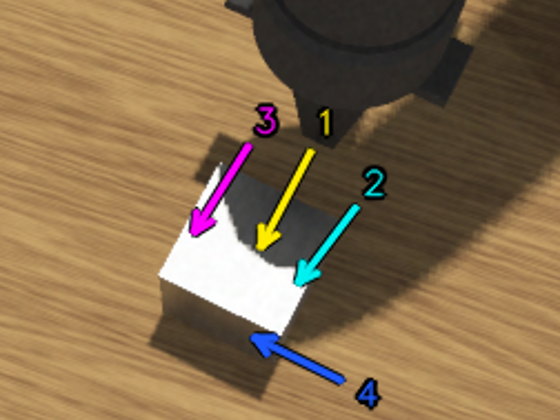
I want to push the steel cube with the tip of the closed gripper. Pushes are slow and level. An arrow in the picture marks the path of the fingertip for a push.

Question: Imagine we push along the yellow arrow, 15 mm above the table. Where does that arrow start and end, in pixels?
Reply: From (310, 151) to (261, 246)

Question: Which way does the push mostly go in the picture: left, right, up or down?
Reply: down

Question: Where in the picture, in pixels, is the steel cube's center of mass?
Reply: (246, 268)

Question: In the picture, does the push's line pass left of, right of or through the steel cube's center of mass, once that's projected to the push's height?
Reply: Through it

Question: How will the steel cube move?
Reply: It slides along with almost no turn.
